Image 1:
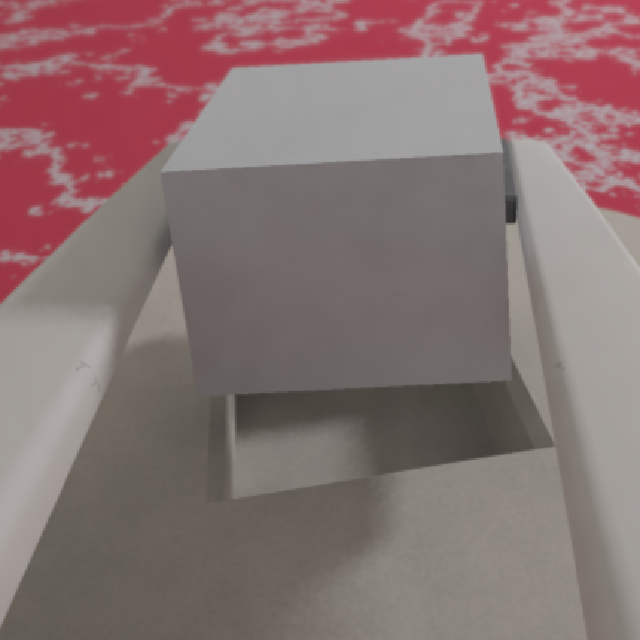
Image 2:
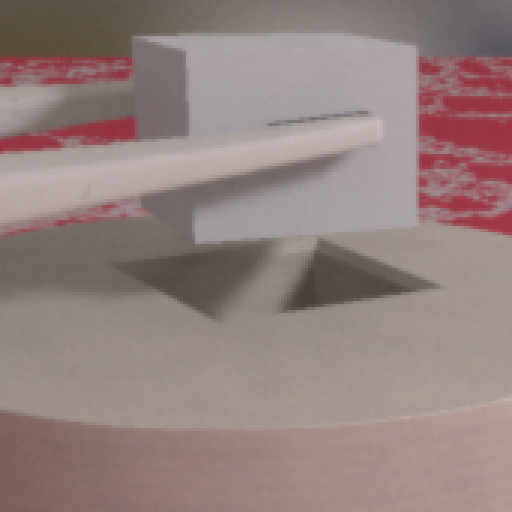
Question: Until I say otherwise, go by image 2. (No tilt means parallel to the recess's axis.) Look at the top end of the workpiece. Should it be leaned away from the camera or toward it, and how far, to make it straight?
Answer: Toward the camera, 2.2 degrees
